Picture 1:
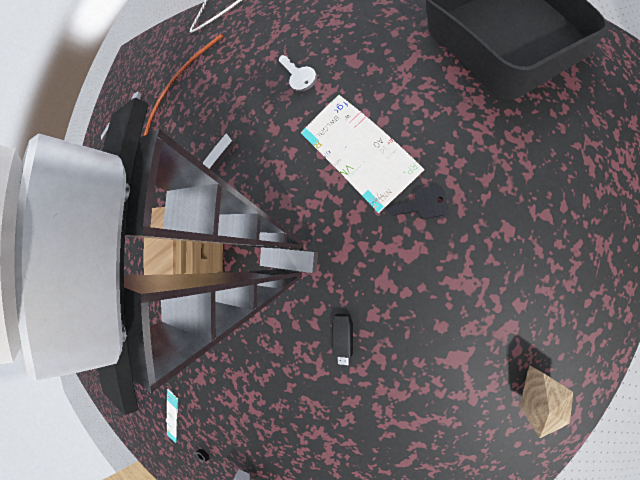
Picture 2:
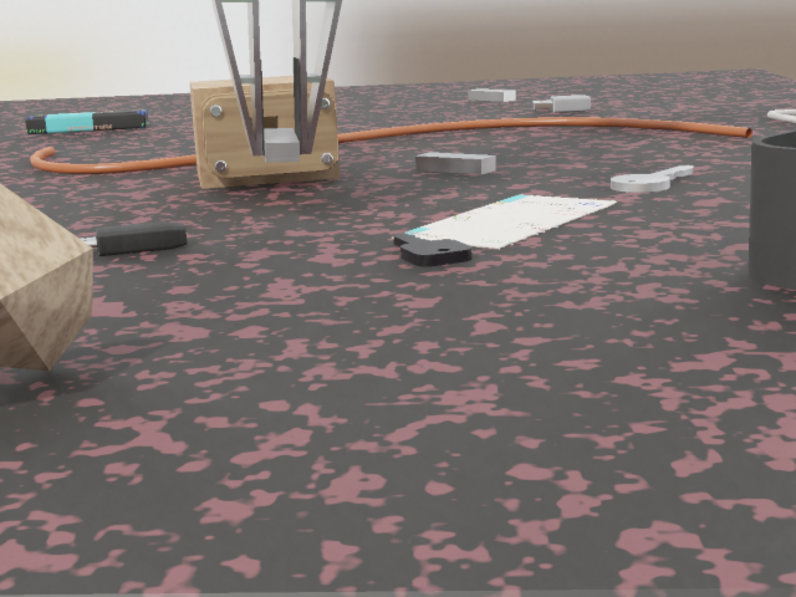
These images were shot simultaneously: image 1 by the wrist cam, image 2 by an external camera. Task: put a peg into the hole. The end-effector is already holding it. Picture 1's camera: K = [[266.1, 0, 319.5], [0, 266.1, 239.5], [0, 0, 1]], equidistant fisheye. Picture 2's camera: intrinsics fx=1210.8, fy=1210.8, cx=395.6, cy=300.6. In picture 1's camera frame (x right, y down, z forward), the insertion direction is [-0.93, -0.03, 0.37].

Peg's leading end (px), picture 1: (263, 256)
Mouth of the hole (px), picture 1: (204, 251)
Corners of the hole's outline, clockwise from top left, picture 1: (201, 243), (207, 243), (207, 259), (201, 259)
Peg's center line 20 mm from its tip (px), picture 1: (290, 259)
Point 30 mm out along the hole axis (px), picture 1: (233, 253)
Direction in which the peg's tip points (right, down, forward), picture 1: [-0.94, -0.08, 0.34]
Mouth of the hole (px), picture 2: (264, 125)
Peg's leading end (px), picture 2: (277, 137)
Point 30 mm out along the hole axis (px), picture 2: (270, 132)
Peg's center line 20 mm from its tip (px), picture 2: (280, 145)
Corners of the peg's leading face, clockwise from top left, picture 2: (261, 128), (292, 128), (293, 145), (261, 146)
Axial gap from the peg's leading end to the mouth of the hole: 56.5 mm
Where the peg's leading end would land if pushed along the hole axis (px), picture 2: (263, 122)
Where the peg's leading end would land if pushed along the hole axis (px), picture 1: (203, 251)
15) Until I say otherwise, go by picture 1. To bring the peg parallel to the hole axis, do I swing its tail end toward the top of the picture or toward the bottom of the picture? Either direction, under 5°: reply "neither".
neither
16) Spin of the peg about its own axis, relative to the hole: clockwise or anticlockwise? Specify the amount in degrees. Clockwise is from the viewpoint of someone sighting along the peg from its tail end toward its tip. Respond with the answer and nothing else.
2° clockwise
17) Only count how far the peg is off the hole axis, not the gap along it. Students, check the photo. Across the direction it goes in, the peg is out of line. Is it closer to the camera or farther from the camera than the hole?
Closer
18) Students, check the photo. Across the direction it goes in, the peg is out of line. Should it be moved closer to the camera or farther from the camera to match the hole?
Farther
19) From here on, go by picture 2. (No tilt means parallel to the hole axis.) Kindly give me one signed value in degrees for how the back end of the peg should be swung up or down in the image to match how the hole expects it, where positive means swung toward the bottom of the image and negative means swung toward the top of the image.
-2°
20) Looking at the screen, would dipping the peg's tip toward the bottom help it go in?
Yes
